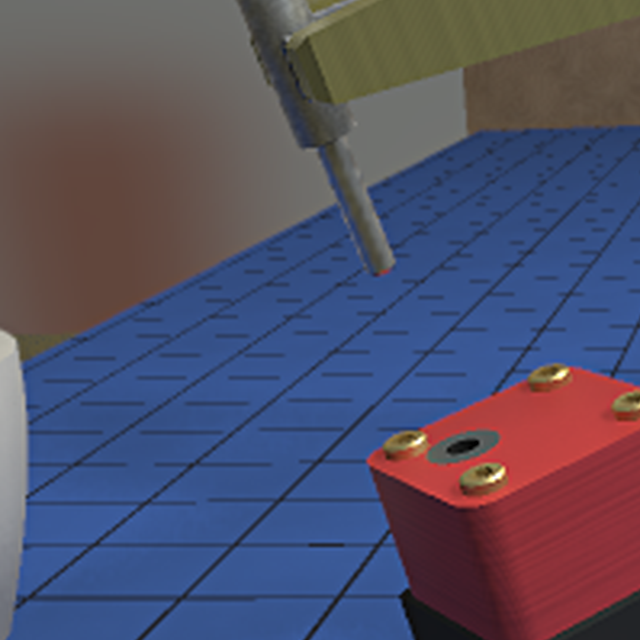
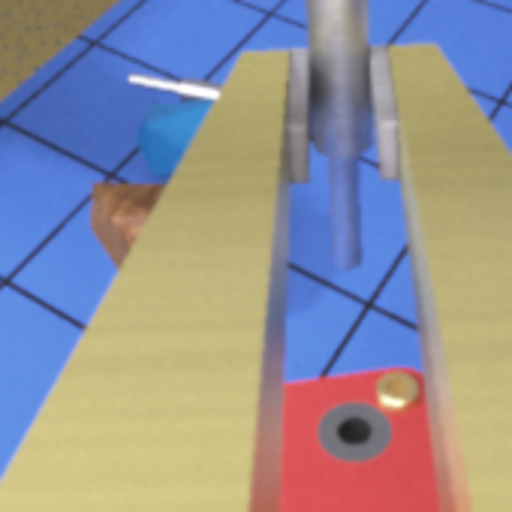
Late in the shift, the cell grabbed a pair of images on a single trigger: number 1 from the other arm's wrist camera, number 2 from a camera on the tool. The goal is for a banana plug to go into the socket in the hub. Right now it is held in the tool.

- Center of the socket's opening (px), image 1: (463, 446)
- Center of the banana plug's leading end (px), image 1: (382, 271)
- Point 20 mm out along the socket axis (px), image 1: (420, 308)
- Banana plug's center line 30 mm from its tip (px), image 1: (287, 38)
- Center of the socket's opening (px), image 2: (354, 431)
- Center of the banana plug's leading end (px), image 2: (347, 264)
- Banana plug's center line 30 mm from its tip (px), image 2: (339, 57)
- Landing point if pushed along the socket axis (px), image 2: (354, 412)
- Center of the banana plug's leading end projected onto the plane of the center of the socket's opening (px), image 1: (441, 455)
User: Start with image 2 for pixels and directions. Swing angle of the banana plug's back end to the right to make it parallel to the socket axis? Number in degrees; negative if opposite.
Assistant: 0
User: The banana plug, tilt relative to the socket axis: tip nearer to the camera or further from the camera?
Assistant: Nearer
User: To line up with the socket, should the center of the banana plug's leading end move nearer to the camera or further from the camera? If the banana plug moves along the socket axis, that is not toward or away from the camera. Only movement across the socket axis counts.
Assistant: Nearer
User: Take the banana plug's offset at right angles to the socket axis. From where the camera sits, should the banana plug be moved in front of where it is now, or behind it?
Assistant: in front
